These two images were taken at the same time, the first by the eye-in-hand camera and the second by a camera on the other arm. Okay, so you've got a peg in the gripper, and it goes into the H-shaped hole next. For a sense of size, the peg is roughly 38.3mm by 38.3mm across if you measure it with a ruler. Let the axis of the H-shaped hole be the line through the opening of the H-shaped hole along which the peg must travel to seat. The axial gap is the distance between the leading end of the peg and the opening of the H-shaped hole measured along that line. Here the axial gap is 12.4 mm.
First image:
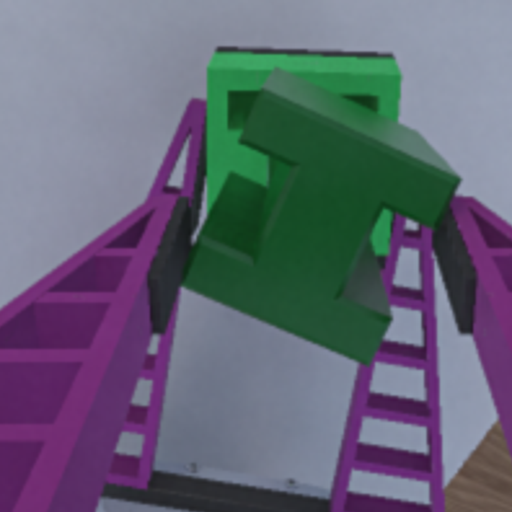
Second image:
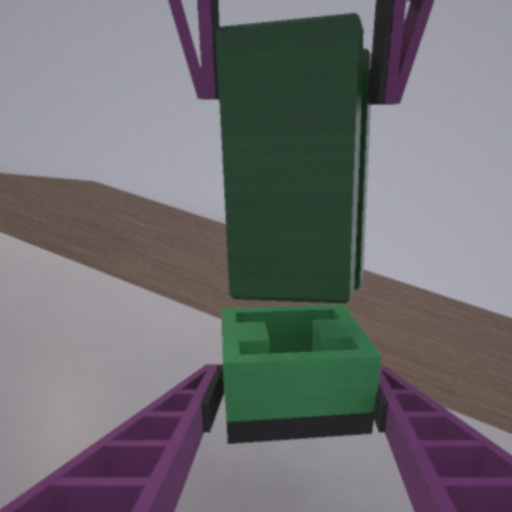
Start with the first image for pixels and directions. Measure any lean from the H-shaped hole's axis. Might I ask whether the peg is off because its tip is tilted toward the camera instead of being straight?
No

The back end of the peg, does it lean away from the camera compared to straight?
No

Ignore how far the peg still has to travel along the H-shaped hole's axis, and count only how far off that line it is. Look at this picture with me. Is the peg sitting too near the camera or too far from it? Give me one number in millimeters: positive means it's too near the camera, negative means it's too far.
+3 mm

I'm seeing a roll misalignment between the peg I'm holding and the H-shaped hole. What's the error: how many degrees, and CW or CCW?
22° CW

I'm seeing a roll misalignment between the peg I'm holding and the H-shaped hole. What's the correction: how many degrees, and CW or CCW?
22° CCW

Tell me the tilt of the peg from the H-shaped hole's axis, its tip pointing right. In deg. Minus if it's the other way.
0

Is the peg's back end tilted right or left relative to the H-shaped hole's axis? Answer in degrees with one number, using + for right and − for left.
0

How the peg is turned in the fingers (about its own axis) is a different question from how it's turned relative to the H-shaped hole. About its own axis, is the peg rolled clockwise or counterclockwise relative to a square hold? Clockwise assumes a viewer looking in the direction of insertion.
Clockwise

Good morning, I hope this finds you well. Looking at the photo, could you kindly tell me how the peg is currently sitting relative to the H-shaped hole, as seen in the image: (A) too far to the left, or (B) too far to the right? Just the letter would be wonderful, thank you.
B

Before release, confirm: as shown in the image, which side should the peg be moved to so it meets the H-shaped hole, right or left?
Left
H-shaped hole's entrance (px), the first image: (301, 165)
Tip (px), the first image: (314, 169)
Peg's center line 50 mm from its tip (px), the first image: (316, 208)
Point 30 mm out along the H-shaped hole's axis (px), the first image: (299, 203)
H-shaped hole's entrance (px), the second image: (292, 329)
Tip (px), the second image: (301, 292)
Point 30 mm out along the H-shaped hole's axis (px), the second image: (294, 242)
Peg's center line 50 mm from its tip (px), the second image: (301, 130)
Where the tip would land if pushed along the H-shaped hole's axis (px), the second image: (300, 326)
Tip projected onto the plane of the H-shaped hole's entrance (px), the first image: (314, 154)
